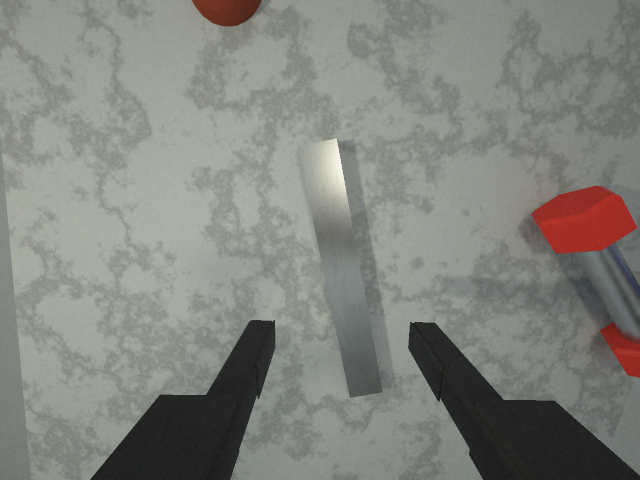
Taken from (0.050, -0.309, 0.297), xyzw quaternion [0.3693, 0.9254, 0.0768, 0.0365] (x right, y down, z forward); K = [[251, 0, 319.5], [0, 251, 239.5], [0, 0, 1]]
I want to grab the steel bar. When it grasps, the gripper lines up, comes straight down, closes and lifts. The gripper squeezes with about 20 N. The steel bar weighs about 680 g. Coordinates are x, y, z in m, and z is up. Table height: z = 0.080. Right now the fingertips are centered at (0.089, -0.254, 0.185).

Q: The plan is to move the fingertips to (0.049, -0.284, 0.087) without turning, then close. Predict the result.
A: It swings in the fingers, since they grip too far from its center of mass.

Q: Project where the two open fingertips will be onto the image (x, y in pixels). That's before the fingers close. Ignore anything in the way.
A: (305, 217) and (383, 218)

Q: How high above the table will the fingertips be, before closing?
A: 0.007 m
